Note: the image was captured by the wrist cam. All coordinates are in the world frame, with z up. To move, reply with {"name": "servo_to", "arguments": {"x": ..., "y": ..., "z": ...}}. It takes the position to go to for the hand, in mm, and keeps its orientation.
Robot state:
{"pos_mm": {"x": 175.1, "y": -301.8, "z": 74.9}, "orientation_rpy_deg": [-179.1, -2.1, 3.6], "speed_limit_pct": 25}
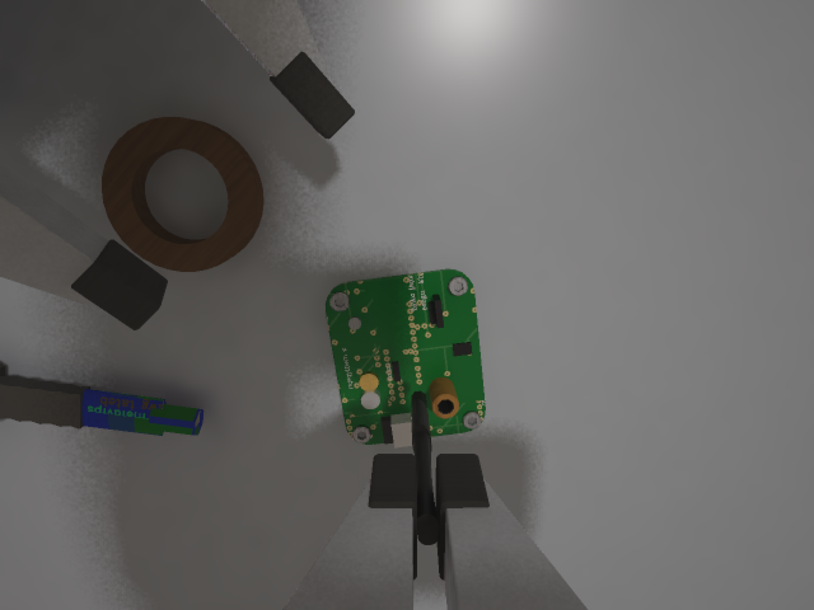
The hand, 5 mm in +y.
{"name": "servo_to", "arguments": {"x": 175.1, "y": -296.8, "z": 74.9}}
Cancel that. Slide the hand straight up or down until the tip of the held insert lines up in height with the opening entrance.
{"name": "servo_to", "arguments": {"x": 175.1, "y": -301.8, "z": 64.0}}
